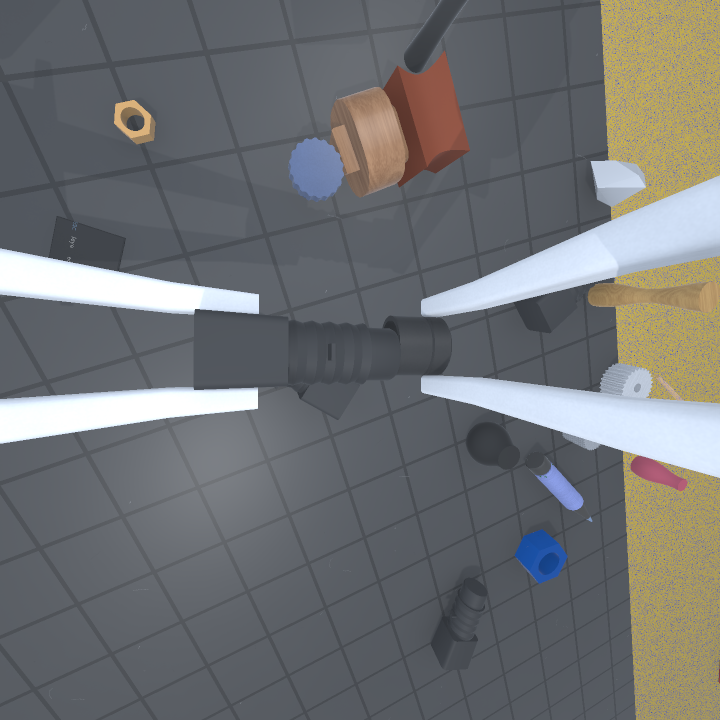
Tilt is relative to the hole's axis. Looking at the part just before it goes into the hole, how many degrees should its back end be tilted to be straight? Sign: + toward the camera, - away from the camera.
-5°

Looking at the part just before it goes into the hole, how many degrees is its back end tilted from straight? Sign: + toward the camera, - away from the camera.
+5°

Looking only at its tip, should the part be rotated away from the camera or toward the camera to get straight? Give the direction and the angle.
Toward the camera, 5°

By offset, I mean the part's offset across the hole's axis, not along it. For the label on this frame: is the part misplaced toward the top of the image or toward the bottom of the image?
Bottom

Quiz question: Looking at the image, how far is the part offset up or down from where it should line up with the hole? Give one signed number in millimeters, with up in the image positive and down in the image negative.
-4 mm

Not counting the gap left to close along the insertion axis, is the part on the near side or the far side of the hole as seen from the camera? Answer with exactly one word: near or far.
near
